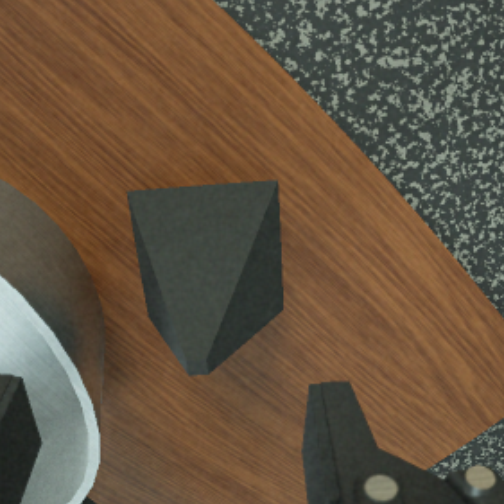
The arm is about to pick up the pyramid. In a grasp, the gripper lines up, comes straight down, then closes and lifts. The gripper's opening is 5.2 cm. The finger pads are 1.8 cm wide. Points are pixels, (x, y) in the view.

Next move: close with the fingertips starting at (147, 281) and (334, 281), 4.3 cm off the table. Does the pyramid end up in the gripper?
Yes.
